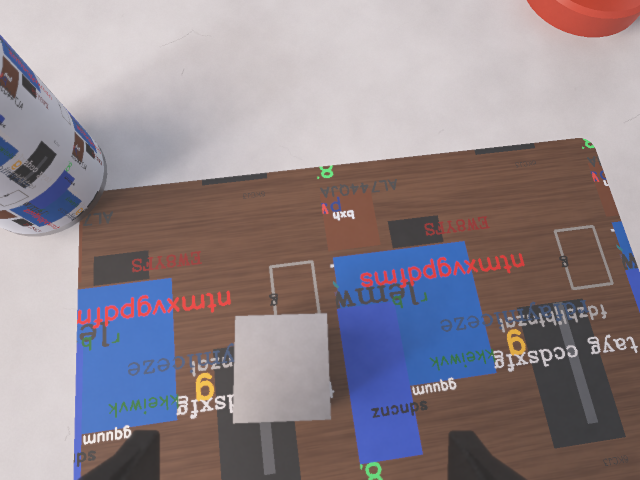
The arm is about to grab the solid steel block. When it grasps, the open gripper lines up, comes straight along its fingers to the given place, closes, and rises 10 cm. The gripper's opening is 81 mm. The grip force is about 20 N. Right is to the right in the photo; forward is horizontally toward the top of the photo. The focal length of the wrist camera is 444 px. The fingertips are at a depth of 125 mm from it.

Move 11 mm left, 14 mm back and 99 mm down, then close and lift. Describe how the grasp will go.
The fingers miss it, and close on air.
